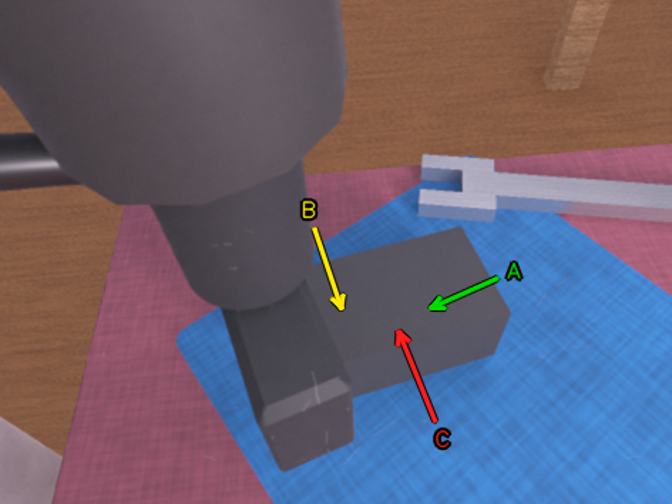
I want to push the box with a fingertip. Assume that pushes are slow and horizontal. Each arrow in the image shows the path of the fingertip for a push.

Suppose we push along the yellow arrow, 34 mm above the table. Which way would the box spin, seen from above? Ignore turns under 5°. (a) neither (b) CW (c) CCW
c
